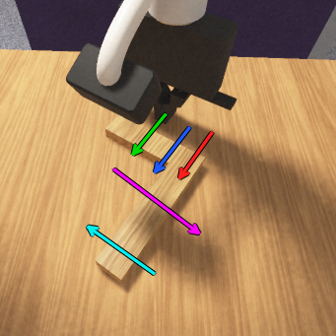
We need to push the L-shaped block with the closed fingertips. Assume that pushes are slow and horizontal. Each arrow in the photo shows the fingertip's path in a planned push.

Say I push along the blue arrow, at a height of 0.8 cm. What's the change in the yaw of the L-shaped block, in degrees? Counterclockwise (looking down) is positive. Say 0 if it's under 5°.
0
